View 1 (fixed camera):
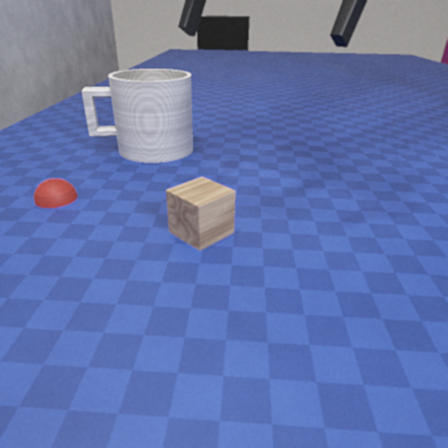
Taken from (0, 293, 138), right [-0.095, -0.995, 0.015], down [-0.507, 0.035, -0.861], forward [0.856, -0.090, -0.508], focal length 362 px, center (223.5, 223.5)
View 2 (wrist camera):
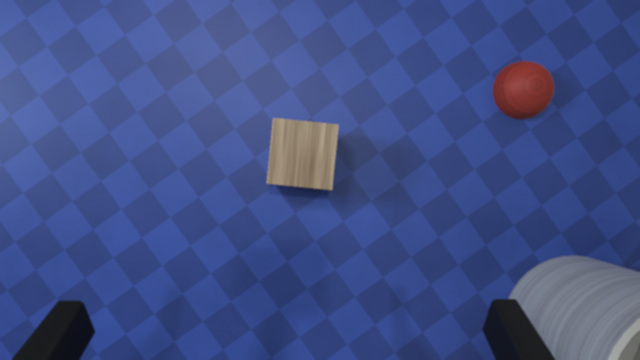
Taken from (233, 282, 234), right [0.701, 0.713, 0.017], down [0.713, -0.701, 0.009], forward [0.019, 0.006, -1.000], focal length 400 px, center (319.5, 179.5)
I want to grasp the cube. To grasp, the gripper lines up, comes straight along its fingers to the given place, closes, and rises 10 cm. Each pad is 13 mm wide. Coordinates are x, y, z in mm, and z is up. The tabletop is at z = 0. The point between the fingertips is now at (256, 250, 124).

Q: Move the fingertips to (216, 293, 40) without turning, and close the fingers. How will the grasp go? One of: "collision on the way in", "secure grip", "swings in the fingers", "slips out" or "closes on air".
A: closes on air

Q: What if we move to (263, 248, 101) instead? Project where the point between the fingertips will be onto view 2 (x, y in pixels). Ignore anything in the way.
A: (304, 312)

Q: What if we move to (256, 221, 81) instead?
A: (242, 330)
